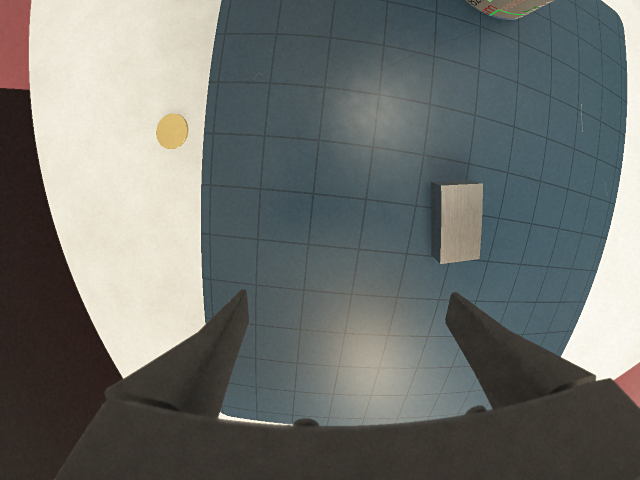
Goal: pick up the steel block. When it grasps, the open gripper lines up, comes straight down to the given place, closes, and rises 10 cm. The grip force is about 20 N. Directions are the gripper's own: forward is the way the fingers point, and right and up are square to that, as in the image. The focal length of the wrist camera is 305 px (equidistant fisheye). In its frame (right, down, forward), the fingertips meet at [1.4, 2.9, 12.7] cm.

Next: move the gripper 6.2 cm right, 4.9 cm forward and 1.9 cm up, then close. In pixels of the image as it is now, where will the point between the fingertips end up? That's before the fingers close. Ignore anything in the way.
[449, 236]

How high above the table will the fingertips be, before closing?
0.9 cm

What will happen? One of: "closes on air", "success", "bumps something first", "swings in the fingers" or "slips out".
success
